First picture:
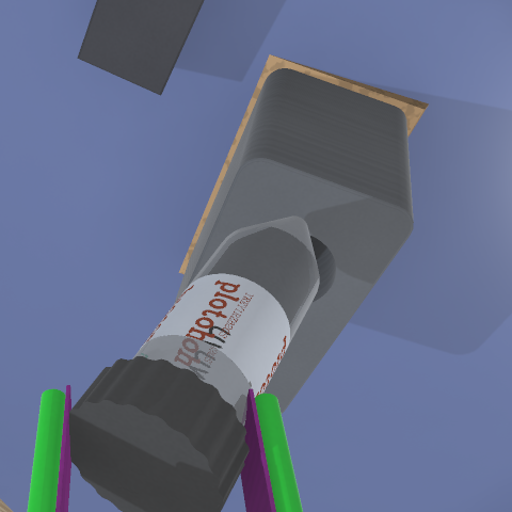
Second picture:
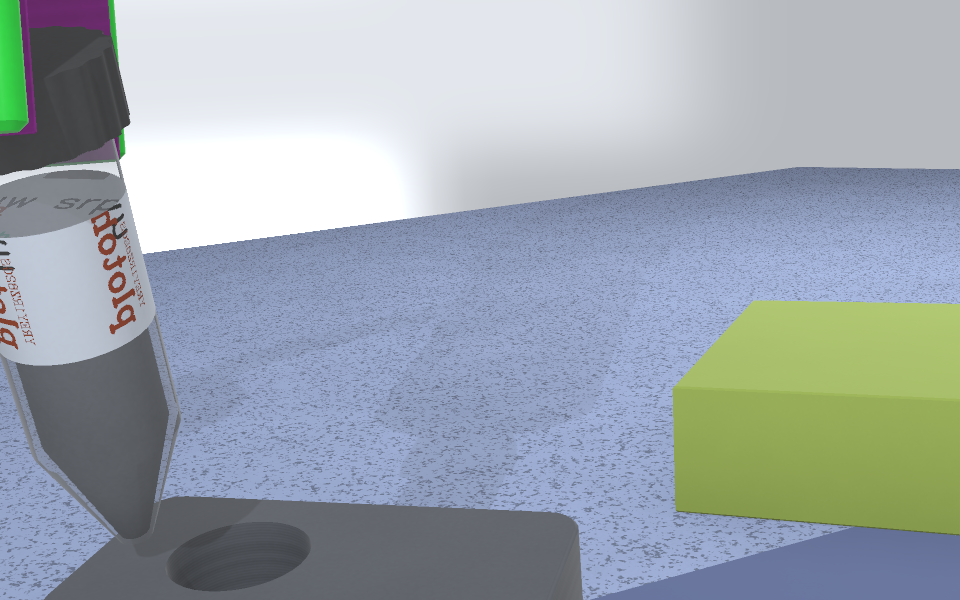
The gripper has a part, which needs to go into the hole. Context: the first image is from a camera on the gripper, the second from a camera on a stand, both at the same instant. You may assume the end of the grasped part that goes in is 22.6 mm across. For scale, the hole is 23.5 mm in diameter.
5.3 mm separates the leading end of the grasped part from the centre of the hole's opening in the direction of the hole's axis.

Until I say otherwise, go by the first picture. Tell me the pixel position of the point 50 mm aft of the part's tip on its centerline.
[211, 356]

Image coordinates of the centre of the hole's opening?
[286, 270]

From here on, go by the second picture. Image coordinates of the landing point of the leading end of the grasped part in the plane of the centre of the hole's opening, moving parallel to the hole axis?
[140, 562]

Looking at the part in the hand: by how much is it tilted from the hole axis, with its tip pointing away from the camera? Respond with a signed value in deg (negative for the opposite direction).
12

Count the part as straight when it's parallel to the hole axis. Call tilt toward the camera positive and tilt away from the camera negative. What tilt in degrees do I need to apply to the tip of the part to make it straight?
+12°

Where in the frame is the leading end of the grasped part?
[135, 533]

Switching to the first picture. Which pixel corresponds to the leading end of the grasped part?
[295, 227]

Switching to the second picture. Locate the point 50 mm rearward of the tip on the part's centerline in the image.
[58, 258]

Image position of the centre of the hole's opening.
[239, 554]

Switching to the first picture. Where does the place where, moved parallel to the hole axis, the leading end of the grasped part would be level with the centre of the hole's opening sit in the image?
[297, 215]

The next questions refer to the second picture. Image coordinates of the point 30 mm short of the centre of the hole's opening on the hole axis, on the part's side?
[214, 381]

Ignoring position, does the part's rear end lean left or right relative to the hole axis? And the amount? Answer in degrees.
left, 4 degrees

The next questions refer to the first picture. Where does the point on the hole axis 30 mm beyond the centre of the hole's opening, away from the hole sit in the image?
[274, 348]
